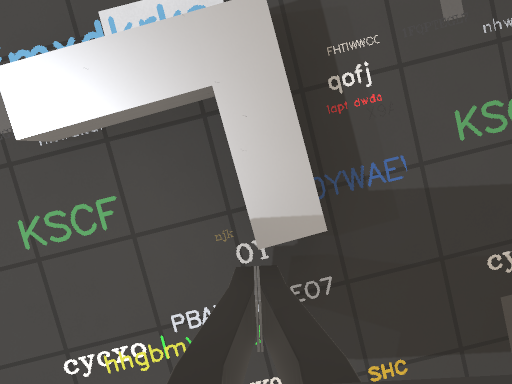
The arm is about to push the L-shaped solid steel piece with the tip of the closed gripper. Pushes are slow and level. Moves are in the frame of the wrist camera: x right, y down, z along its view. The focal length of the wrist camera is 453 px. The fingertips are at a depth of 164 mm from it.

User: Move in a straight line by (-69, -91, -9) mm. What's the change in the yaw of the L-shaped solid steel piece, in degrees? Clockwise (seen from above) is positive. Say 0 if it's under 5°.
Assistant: 44

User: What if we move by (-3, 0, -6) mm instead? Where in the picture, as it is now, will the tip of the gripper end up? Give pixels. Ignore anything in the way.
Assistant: (249, 292)

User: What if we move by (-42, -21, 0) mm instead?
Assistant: (141, 231)
